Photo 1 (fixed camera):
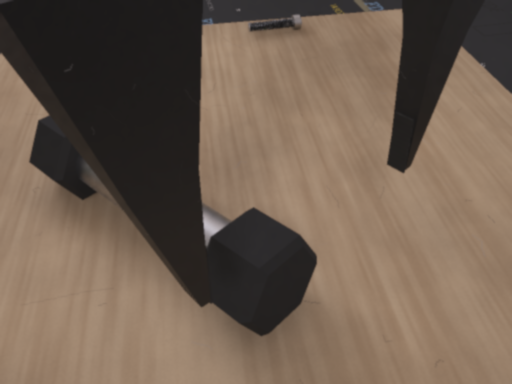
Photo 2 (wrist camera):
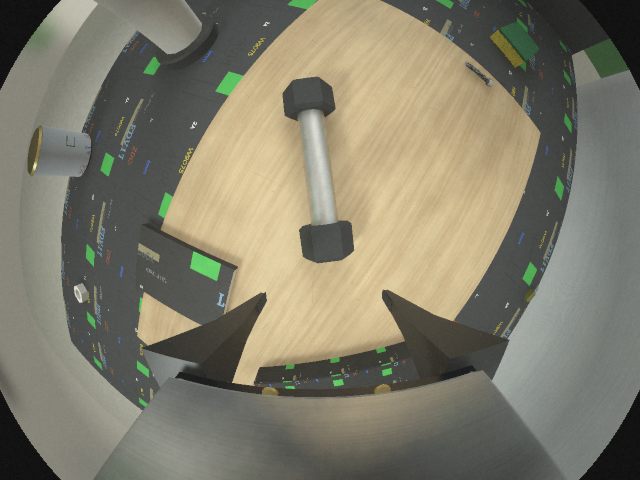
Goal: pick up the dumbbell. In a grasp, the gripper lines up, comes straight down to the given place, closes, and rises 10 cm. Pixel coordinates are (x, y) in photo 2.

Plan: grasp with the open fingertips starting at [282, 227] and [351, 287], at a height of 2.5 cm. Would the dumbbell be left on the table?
Yes
